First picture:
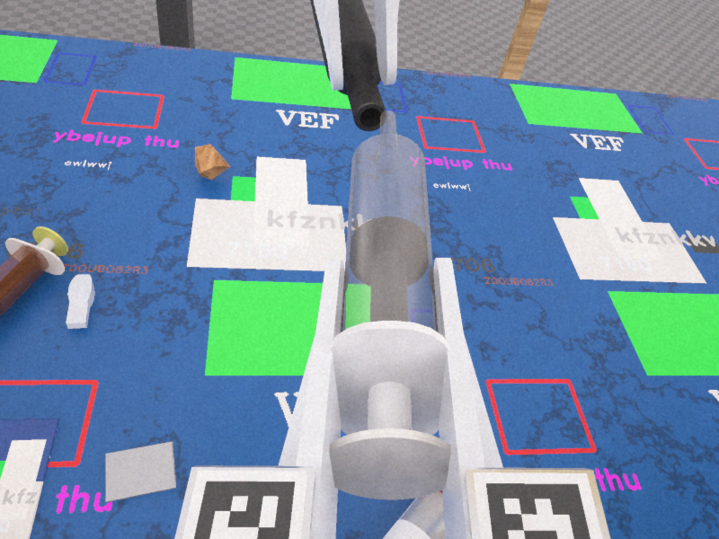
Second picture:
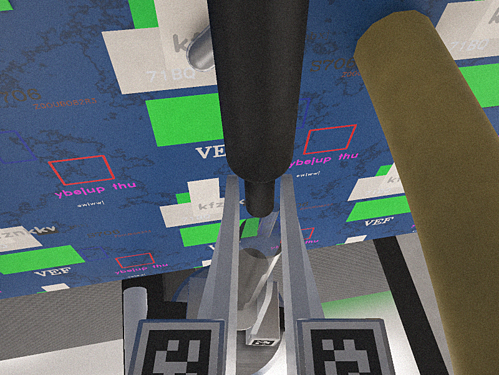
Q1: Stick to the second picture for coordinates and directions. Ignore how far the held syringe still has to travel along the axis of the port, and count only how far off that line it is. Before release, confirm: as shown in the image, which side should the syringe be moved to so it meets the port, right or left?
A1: Left
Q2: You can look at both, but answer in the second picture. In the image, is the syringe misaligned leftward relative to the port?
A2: No
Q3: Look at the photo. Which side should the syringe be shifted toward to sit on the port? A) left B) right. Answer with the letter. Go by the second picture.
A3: A
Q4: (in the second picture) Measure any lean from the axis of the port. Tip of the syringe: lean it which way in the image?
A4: Left
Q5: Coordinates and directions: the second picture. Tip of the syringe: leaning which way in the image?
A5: Right
